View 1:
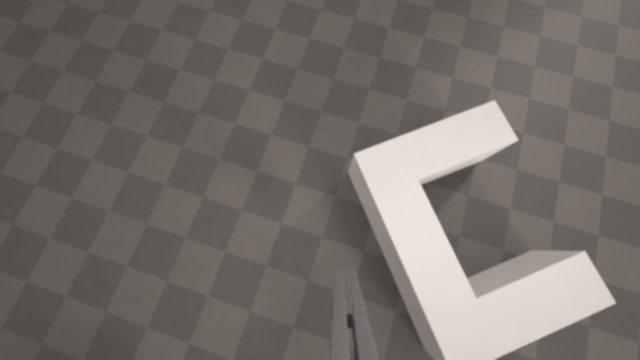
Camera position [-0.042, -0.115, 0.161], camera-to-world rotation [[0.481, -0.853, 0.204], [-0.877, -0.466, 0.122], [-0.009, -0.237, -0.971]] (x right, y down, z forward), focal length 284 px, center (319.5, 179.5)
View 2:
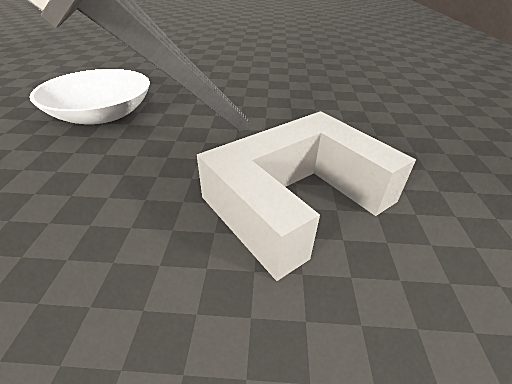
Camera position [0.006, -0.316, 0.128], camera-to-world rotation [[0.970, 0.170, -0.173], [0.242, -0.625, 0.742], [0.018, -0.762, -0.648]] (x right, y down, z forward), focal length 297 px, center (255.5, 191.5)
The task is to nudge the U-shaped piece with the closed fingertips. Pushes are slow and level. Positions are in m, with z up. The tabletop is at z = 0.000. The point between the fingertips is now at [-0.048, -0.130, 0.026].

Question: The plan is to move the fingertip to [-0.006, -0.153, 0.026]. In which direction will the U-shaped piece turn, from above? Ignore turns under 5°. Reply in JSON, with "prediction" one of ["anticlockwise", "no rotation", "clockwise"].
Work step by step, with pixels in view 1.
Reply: The push goes from [344, 276] to [428, 221].
In view 1, it goes mostly right.
The center of mass is at [446, 231]. Projected to the push's height, it's at [455, 230].
The push's line passes above the center of mass.
Pushing right, above the center of mass, turns it clockwise.
Answer: {"prediction": "clockwise"}
